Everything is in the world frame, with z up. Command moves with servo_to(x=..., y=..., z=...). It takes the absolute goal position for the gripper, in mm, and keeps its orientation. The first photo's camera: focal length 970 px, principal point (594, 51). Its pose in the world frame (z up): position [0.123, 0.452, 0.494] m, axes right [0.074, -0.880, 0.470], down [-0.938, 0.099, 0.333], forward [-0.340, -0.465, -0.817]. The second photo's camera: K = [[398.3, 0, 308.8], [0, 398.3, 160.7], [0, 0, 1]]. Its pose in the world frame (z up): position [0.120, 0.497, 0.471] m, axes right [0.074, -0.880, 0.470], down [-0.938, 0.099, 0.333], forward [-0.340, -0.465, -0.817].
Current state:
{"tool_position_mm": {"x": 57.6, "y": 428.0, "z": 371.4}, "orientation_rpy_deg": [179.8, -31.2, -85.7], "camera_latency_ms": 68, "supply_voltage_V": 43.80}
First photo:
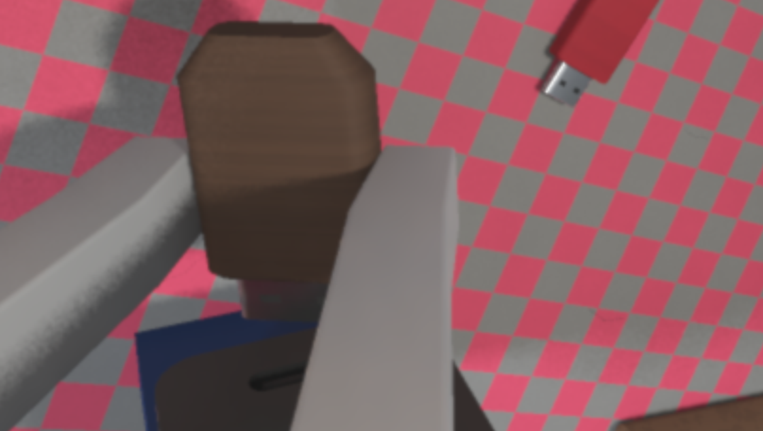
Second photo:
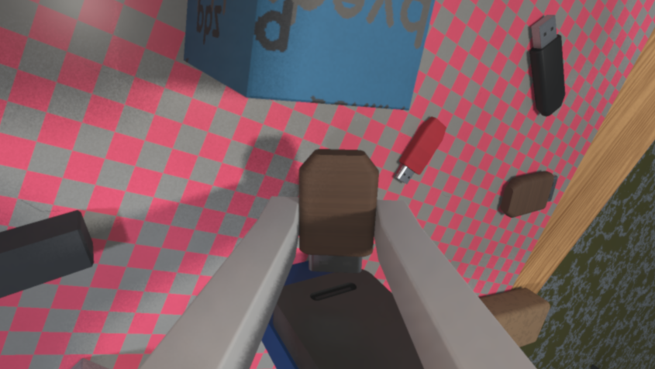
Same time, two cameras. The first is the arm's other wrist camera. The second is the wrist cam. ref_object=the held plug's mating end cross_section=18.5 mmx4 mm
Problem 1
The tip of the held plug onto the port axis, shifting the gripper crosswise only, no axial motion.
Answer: servo_to(x=57.6, y=426.7, z=370.5)
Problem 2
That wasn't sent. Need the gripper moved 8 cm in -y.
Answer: servo_to(x=57.6, y=348.0, z=371.4)
